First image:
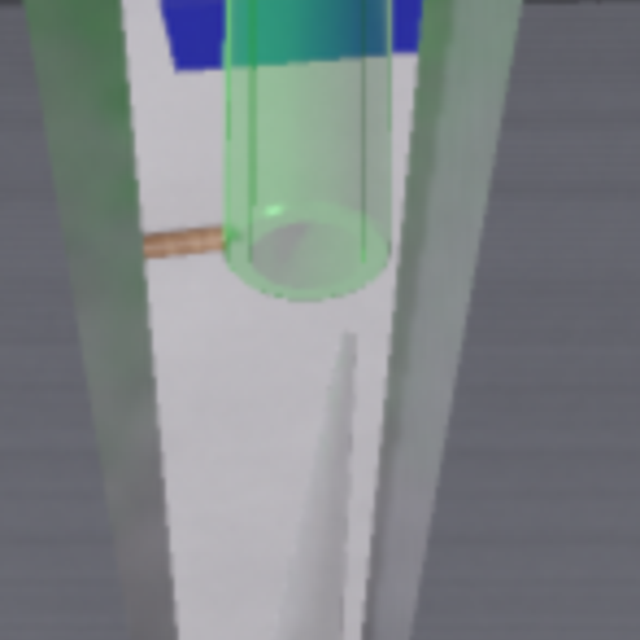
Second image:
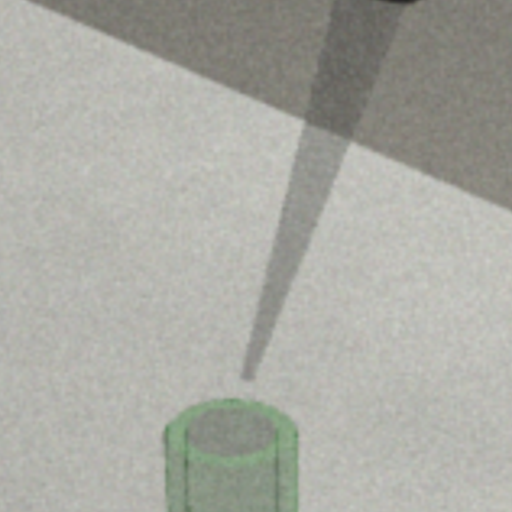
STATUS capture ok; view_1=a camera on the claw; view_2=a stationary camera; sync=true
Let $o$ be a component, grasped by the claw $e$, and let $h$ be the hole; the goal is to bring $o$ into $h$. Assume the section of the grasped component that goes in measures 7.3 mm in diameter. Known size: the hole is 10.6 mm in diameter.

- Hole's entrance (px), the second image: (230, 431)
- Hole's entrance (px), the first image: (307, 256)
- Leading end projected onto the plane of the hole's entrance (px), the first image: (349, 241)
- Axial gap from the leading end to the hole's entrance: 9 mm
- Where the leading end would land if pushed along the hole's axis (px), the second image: (247, 449)
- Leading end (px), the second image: (246, 378)
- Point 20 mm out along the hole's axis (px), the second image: (226, 276)
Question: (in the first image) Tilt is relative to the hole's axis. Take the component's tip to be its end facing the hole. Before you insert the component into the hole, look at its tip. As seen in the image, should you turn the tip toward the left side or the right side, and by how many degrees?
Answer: The left side, 6.0 degrees
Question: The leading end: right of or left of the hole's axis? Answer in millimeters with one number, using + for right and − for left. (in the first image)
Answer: 4
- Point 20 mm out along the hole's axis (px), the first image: (307, 463)
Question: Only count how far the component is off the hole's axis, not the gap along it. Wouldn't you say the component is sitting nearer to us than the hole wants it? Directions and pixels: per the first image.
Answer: Yes
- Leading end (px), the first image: (349, 338)
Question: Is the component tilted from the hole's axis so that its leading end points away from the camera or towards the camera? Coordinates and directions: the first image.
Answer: Away
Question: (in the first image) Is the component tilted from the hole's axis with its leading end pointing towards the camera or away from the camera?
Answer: Away
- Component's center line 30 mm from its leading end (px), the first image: (312, 600)
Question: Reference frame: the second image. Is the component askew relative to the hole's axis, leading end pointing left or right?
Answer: Left
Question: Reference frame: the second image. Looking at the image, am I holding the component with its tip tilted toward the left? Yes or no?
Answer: Yes
